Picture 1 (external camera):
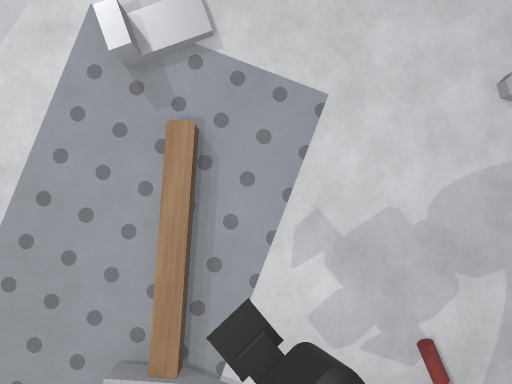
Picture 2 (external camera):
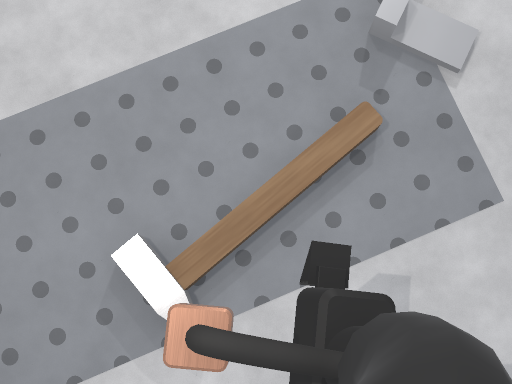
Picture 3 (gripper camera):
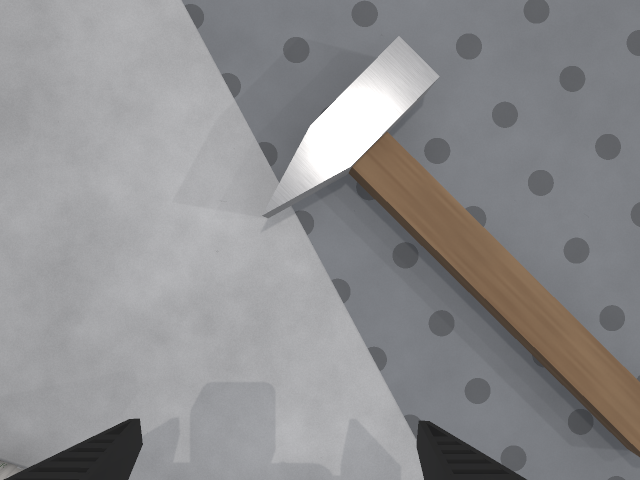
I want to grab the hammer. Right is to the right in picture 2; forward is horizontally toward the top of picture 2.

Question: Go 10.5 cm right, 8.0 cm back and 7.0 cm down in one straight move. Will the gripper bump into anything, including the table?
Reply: No
